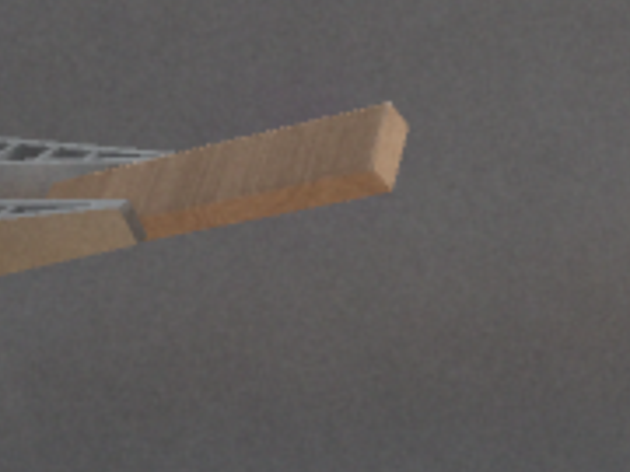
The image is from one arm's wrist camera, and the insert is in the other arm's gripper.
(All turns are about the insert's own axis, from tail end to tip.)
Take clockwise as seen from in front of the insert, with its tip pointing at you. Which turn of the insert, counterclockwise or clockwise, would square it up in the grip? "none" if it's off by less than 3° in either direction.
Clockwise

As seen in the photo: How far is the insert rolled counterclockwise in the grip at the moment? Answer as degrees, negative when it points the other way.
25.1

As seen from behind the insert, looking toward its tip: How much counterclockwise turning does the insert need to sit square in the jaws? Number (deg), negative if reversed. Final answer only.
25.1

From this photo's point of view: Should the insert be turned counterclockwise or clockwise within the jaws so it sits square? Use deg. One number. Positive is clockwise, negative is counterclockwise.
25.1
